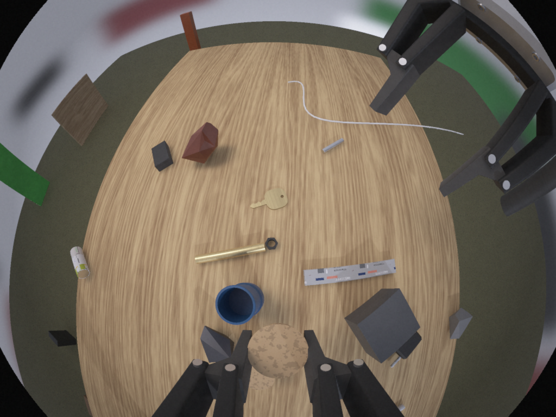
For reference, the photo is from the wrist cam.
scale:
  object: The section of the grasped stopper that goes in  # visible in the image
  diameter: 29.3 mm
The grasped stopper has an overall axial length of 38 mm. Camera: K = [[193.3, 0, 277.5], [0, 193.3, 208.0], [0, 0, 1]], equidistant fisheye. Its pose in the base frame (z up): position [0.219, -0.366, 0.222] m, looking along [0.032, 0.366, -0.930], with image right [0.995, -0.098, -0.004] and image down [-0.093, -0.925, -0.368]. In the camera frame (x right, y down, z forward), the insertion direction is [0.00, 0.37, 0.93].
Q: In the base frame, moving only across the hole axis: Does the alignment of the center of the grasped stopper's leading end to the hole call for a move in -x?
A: yes

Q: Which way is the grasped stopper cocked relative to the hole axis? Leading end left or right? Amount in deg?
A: 0°

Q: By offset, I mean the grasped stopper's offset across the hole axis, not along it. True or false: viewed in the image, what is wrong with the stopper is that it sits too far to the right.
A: True

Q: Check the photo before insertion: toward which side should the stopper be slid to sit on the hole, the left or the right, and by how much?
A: The left, 34.6 mm

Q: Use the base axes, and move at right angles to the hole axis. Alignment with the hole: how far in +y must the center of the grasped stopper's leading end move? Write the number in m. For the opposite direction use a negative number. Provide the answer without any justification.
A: 0.0258

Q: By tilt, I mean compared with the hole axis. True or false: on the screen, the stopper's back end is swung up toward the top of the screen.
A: True

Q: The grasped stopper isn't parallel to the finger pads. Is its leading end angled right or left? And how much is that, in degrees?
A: 0°

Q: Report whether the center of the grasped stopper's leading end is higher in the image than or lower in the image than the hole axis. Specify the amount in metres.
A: lower, 0.0225 m

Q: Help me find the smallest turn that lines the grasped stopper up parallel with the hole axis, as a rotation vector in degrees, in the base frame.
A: [8, -1, 0]

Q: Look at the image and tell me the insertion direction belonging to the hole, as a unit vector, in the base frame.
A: [0.00, 0.00, -1.00]

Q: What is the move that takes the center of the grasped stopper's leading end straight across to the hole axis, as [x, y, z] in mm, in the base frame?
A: [-32.3, 25.8, 0.0]

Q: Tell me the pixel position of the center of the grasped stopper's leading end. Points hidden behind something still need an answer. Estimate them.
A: (278, 340)

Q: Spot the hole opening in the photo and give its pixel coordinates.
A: (234, 305)

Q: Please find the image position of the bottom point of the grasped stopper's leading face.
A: (278, 357)

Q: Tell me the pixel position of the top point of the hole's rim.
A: (235, 287)

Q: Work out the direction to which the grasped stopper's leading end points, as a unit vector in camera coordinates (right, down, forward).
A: [0.01, 0.49, 0.87]

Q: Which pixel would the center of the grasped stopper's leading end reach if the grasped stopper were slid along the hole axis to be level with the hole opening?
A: (278, 333)

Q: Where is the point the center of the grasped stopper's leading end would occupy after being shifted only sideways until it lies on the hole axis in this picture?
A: (228, 308)
